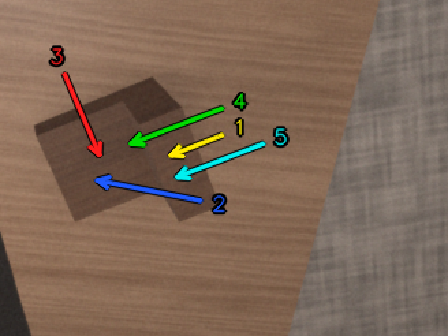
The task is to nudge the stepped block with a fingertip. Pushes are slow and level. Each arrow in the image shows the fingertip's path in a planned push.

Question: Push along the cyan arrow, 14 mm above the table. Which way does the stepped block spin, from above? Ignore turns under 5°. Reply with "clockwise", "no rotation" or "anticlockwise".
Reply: clockwise
